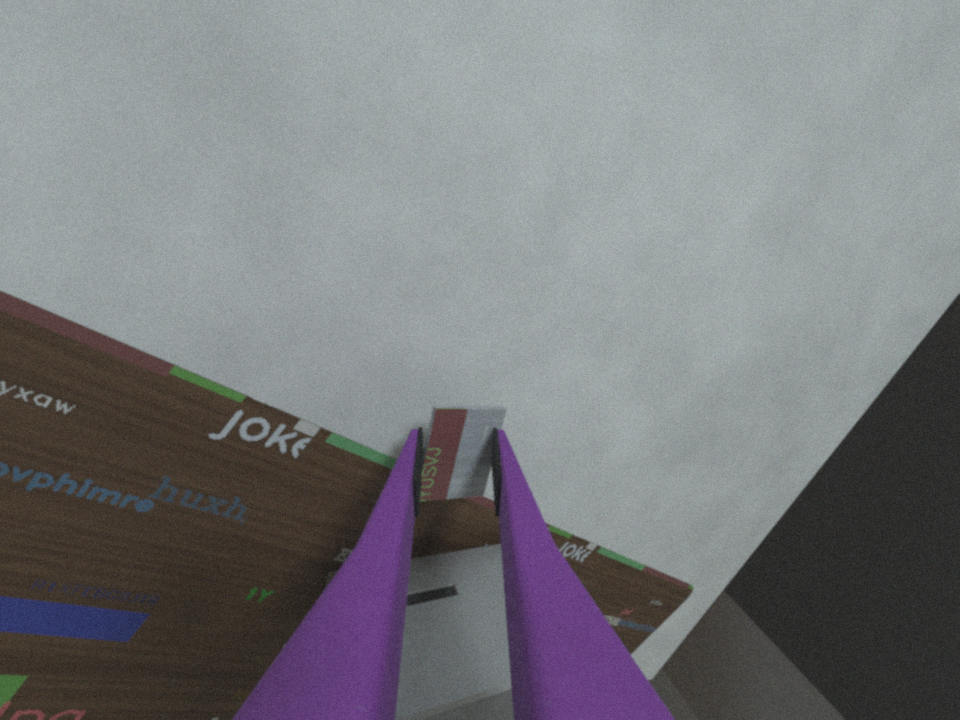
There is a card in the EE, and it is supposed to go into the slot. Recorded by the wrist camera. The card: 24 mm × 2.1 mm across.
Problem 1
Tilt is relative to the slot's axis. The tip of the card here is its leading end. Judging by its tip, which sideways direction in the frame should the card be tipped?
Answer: Left
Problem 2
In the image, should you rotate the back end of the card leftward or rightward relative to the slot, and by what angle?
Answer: Rightward, 3.0°
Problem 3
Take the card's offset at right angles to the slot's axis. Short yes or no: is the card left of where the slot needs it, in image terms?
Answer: Yes
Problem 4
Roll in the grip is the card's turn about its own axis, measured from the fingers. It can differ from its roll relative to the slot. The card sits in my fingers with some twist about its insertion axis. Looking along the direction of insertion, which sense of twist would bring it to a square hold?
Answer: Clockwise
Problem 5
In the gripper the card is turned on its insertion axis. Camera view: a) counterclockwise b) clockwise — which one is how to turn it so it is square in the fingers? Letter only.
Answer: b
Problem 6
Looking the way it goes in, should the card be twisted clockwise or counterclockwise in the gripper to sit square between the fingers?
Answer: It should be twisted clockwise in the gripper.
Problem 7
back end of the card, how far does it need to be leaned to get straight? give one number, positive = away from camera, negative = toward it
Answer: -6.5°
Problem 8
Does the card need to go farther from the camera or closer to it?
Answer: Closer to the camera, by 3.7 mm.
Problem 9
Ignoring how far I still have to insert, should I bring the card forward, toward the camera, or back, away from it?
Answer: I should bring it forward.
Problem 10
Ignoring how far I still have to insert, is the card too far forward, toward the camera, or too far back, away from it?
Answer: It's too far back.
